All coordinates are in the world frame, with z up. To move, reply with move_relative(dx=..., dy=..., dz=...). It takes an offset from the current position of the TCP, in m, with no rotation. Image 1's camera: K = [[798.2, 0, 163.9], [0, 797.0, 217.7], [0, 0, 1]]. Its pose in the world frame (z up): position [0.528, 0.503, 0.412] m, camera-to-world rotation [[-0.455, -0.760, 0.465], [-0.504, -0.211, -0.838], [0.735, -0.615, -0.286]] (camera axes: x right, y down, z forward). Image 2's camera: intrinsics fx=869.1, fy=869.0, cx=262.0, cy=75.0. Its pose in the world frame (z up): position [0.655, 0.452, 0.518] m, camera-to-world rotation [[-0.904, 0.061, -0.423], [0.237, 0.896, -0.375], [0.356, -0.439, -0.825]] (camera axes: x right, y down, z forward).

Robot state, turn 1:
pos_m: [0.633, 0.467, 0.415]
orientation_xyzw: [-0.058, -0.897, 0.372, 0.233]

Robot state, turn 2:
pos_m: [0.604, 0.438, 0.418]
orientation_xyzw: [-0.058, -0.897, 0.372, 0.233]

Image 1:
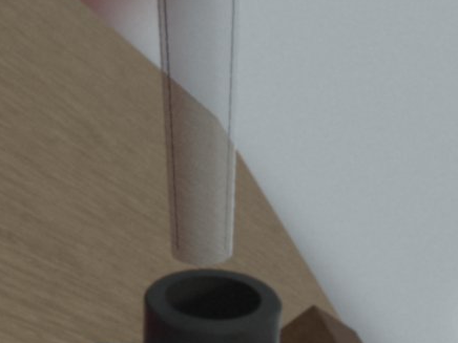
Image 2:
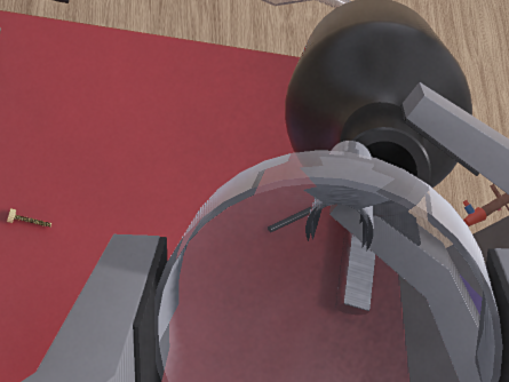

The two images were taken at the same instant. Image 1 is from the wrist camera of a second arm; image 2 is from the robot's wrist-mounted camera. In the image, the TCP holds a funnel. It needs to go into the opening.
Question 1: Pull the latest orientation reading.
[-0.058, -0.897, 0.372, 0.233]
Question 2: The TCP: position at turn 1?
[0.633, 0.467, 0.415]
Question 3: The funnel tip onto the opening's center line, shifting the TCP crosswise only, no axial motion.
move_relative(dx=-0.006, dy=0.004, dz=0.001)
